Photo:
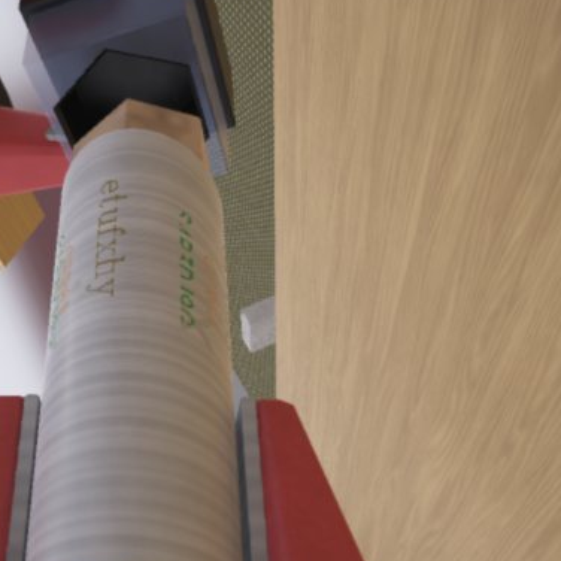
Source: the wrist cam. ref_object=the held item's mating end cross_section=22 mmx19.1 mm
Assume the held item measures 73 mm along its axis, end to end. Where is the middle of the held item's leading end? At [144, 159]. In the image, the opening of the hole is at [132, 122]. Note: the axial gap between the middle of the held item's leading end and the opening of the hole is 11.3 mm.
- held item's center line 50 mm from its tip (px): [139, 435]
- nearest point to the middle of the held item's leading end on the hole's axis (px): [131, 168]
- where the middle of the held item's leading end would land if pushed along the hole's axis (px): [145, 113]
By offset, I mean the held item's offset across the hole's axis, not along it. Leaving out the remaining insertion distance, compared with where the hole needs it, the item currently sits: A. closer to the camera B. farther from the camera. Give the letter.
A
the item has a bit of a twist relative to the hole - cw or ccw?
cw
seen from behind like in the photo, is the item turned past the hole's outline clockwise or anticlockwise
clockwise
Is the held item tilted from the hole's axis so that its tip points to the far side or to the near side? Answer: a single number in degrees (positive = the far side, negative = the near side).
-1
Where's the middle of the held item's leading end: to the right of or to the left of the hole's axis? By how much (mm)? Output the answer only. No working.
right, 2.0 mm
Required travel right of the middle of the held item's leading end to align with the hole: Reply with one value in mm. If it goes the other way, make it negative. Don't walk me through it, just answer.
-2.0
